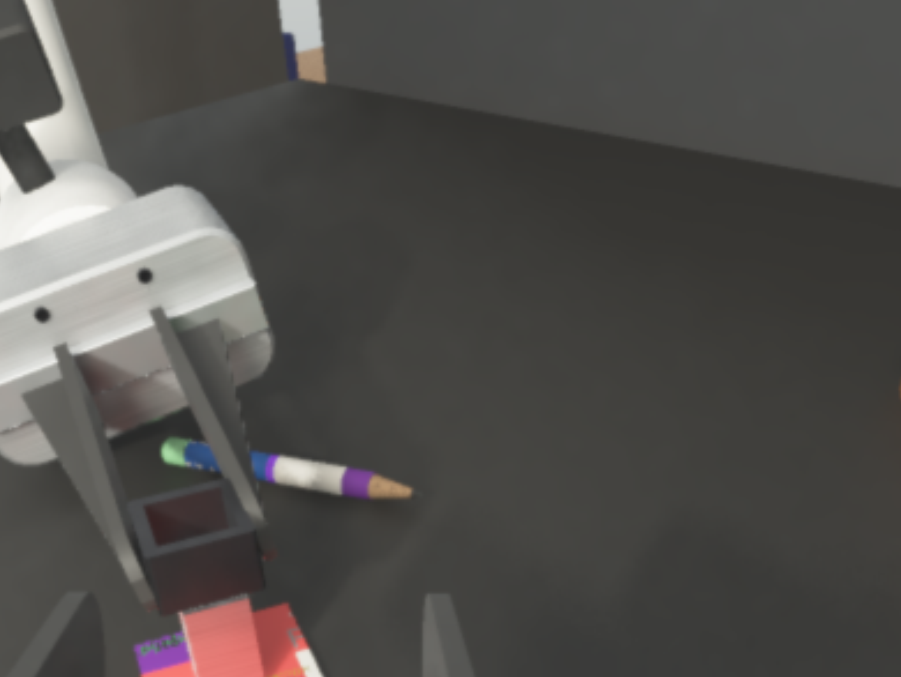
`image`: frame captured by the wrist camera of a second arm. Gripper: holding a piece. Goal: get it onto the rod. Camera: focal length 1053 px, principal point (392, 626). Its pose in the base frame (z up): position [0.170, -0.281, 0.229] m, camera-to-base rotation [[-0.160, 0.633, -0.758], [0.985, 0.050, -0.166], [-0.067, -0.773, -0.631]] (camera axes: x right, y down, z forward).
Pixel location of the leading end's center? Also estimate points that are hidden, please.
(203, 574)

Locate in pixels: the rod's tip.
(209, 589)

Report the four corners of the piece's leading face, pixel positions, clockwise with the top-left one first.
(142, 559), (241, 534), (267, 589), (160, 618)

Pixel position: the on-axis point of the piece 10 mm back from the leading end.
(195, 540)

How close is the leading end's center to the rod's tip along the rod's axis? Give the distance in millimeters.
6.5 mm

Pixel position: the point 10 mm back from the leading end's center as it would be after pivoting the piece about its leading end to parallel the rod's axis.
(195, 540)

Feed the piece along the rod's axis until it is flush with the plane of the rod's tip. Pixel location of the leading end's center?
(207, 595)

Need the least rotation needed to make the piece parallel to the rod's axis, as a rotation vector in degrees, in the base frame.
[0, 0, 0]

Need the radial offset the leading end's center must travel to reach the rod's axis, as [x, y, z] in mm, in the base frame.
[-2.5, -0.4, 0.0]

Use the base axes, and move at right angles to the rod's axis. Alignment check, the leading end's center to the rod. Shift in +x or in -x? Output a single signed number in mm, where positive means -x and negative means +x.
2.5

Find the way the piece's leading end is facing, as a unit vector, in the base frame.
[0.00, 0.00, -1.00]

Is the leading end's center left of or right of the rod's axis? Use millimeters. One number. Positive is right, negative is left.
-0.6
